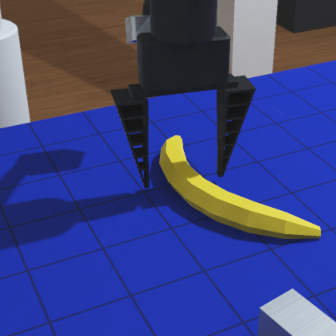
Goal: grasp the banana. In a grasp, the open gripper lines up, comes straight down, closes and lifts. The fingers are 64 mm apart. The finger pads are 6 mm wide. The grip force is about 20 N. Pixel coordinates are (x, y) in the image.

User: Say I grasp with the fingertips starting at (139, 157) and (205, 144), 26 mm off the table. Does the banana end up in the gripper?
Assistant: No.
